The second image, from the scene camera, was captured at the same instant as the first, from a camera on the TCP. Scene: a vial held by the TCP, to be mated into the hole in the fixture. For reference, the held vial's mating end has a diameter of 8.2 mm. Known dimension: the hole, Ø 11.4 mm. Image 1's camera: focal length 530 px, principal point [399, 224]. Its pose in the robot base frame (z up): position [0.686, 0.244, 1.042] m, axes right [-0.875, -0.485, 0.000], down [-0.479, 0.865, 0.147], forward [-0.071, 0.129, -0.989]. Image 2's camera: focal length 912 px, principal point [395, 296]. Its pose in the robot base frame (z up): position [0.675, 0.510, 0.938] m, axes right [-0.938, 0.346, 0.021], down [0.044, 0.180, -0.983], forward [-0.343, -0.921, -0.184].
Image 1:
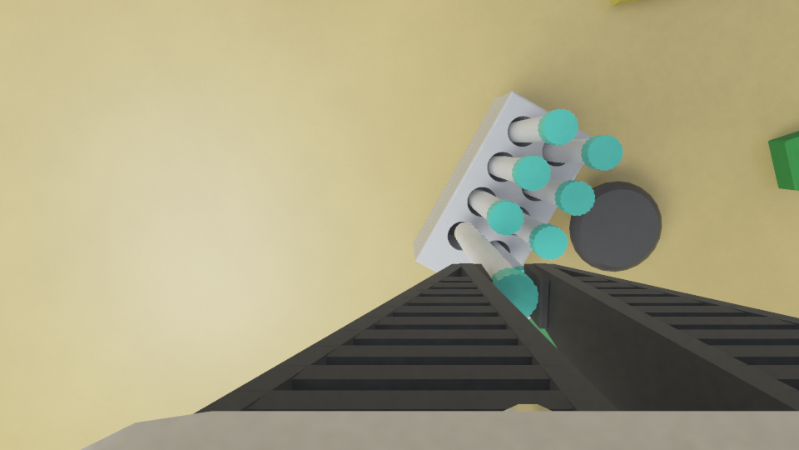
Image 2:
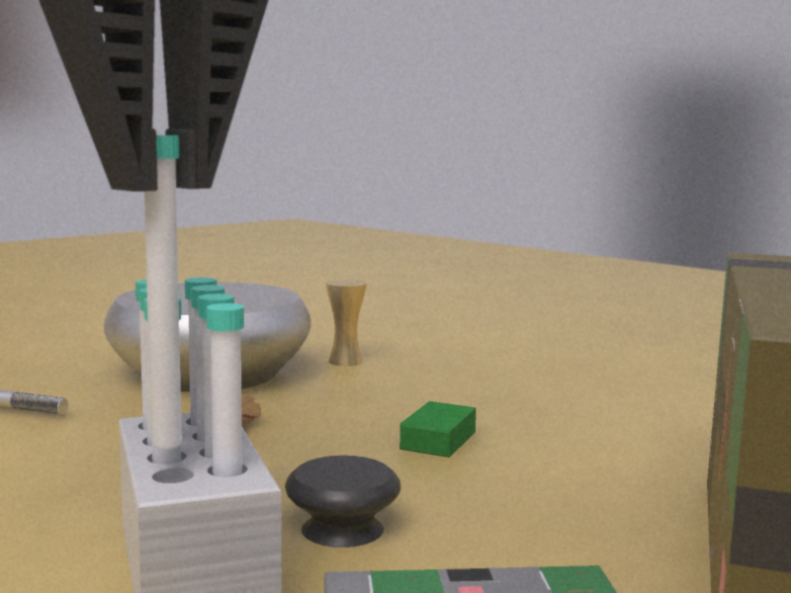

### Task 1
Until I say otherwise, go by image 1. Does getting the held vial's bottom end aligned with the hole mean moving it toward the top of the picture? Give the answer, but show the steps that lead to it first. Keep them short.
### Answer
Tip at [465, 232], hole at [462, 236]
Gap along the axis ≈ 8.4 mm
Pushed straight in, it lands at [462, 229]
Its miss has a component of 7.0 px toward the top of the picture
Scale that way ≈ 2.56 px/mm
Offset = 7.0 / 2.56 = 2.7 mm
Final answer: No

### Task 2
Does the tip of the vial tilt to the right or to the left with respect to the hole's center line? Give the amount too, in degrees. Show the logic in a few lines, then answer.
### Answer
Tip at [465, 232]
50 mm back along its center line: [487, 261]
If it were straight, that would be at [487, 261]
The difference has a component of 0.0 px to the left
At about 3.61 px/mm, that's 0.0 / 3.61 = 0.0 mm
Its rear end leans asin(0.0 / 50) = 0° that way
Final answer: 0°

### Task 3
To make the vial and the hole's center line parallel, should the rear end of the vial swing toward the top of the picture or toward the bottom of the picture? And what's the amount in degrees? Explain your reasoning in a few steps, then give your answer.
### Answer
Tip at [465, 232]
50 mm back along its center line: [487, 261]
If it were straight, that would be at [487, 261]
The difference has a component of 0.0 px toward the bottom of the picture
At about 3.54 px/mm, that's 0.0 / 3.54 = 0.0 mm
Its rear end leans asin(0.0 / 50) = 0° that way
Final answer: 0°
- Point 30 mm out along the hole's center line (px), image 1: [472, 251]
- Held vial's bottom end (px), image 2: [166, 444]
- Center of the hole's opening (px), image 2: [173, 475]
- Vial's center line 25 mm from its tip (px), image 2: [164, 357]
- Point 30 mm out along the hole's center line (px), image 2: [170, 371]
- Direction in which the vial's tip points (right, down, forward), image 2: [-0.02, 0.98, 0.18]
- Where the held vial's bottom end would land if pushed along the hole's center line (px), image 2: [167, 472]

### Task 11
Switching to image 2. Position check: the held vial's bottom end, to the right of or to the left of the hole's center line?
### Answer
Left
